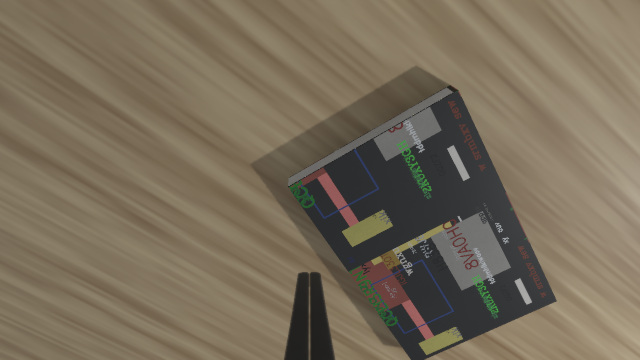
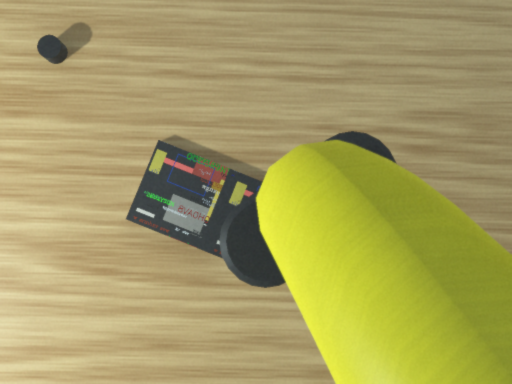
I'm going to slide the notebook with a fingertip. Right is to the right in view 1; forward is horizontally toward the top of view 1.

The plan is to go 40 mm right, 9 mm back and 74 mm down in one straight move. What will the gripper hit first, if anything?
Nothing
